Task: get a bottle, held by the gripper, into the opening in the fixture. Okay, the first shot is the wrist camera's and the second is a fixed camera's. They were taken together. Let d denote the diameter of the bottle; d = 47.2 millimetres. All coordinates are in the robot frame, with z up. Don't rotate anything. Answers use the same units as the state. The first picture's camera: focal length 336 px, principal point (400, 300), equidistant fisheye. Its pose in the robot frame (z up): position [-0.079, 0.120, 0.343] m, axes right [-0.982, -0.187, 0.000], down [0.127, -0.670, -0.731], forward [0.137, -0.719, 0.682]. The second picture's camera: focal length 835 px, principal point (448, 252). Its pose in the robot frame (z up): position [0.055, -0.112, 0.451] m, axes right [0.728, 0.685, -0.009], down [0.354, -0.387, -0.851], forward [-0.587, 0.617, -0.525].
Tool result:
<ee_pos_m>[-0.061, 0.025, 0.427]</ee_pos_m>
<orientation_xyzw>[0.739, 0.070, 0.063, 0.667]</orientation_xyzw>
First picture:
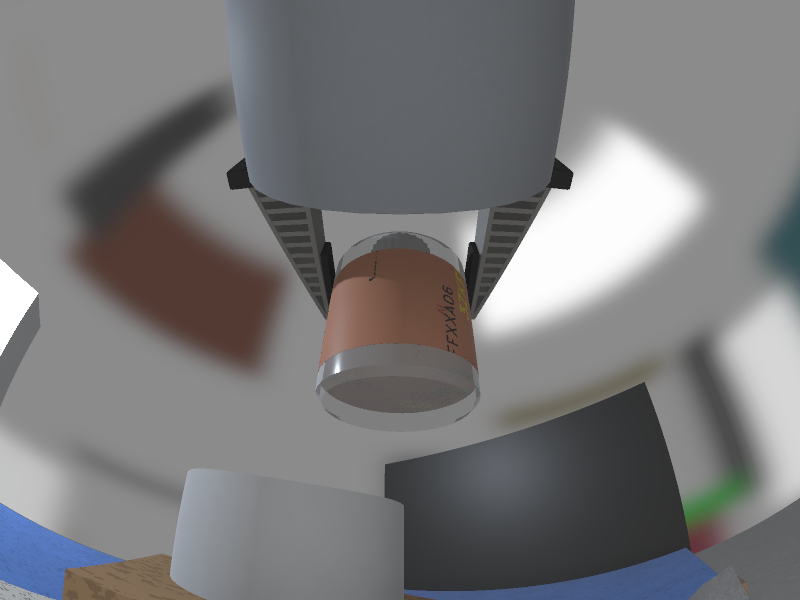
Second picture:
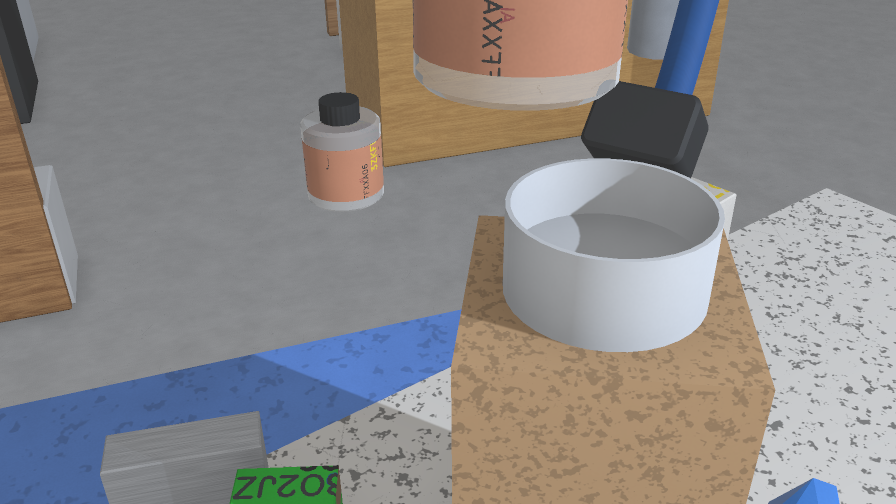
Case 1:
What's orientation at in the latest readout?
[0.739, 0.070, 0.063, 0.667]
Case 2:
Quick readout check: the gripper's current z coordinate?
0.427
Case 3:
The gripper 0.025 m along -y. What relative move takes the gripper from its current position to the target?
[0.000, -0.025, 0.000]
